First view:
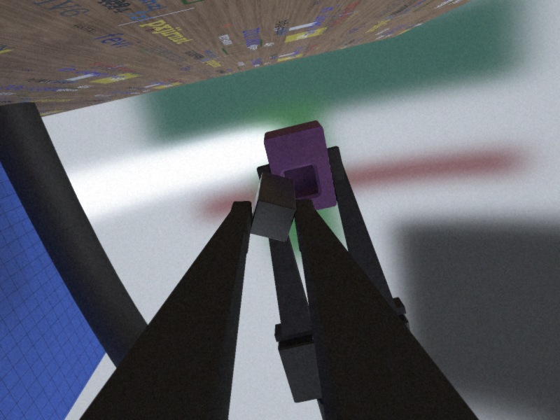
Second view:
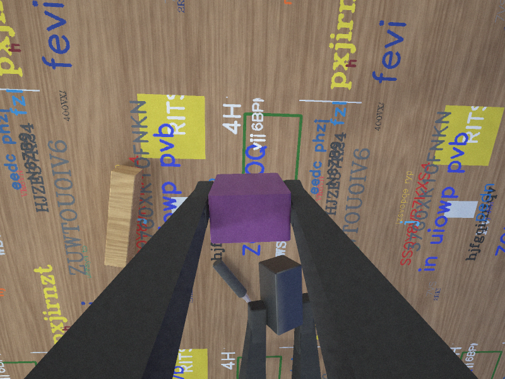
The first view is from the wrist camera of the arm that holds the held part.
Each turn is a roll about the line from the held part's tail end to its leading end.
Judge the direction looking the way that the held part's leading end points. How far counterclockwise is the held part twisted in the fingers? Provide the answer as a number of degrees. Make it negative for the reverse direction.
-16
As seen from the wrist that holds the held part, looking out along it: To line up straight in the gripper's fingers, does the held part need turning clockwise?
No
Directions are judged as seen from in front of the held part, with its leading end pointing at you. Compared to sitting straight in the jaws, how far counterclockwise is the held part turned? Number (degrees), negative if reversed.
+16
